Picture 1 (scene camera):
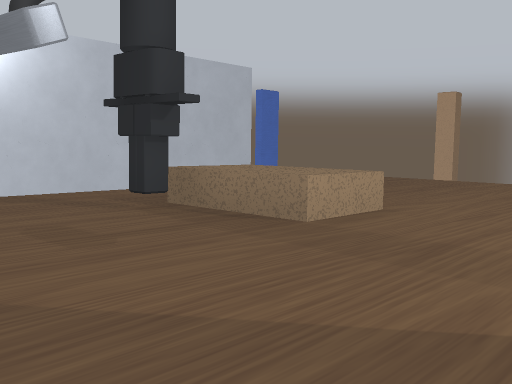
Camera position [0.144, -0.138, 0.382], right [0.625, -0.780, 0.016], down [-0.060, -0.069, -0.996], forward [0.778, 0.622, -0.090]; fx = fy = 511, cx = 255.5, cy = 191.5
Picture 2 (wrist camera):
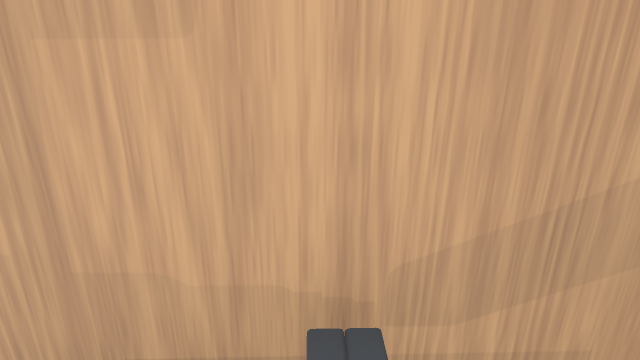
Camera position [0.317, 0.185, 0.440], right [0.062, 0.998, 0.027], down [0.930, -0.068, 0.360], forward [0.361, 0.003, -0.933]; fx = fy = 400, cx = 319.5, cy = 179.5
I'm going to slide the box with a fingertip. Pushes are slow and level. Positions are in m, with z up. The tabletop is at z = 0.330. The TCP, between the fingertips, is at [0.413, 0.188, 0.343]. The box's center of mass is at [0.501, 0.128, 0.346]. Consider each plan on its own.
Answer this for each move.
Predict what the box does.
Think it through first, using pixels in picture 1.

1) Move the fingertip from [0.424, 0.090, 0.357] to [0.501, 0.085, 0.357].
Center of mass: [272, 187]
Path: [251, 181] to [315, 178]
Looking along the push, its line passes 0.043 m right of the center of mass.
Pushing on the right turns it counterclockwise.
Answer: It slides, and turns counterclockwise by about 30° (seen from above).

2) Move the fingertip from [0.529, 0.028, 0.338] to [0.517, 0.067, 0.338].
Center of mass: [272, 187]
Path: [394, 203] to [343, 200]
Looking along the push, its line passes 0.002 m left of the center of mass.
That leaves almost no lever to turn it.
Answer: It slides along with almost no turn.

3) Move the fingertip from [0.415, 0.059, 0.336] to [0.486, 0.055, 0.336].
Center of mass: [272, 187]
Path: [278, 215] to [338, 207]
Looking along the push, its line passes 0.074 m right of the center of mass.
Pushing on the right turns it counterclockwise.
Answer: It slides, and turns counterclockwise by about 25° (seen from above).
